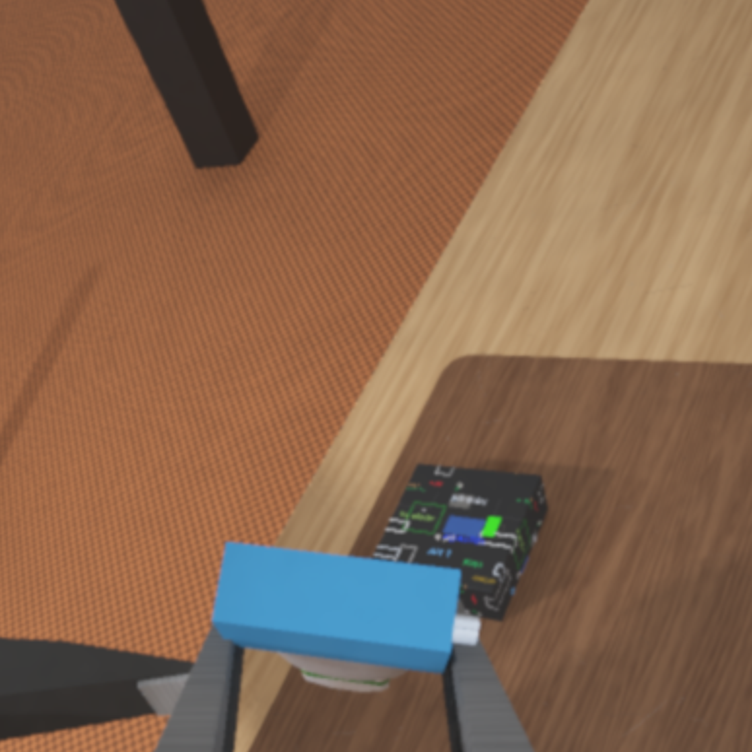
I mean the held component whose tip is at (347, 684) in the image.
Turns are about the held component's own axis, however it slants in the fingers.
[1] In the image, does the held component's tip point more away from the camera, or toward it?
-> Away
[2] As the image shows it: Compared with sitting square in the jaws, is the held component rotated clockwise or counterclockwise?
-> Clockwise
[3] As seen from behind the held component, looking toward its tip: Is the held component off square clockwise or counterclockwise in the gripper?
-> Clockwise
